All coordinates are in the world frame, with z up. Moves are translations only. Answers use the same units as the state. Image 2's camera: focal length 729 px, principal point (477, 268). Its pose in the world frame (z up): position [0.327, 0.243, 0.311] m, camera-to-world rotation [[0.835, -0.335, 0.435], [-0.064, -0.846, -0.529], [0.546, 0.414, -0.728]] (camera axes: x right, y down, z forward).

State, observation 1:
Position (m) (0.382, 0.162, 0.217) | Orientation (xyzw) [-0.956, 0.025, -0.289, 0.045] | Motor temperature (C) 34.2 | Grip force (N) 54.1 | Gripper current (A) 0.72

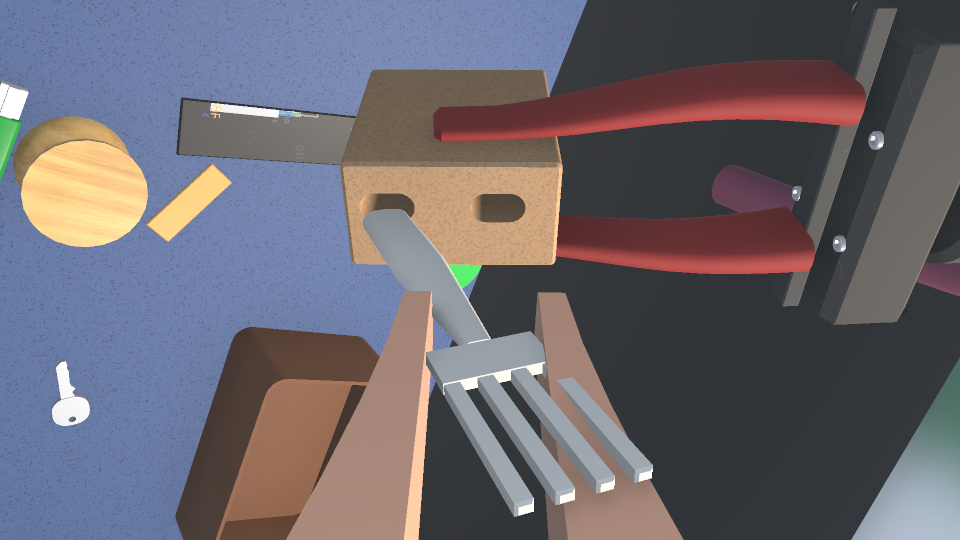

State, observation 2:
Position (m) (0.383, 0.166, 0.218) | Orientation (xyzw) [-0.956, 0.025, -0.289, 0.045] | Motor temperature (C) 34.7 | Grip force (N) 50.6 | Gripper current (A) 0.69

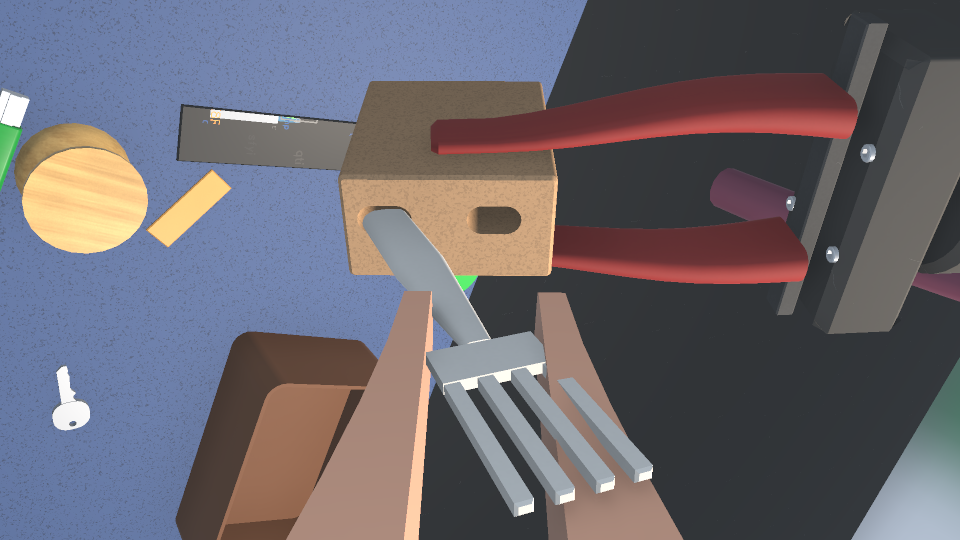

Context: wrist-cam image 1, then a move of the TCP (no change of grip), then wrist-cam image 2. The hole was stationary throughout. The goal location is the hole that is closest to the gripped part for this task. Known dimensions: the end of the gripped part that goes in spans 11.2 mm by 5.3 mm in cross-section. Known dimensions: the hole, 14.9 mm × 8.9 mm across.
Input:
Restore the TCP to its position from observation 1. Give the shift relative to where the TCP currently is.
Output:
(-0.001, -0.004, -0.001)
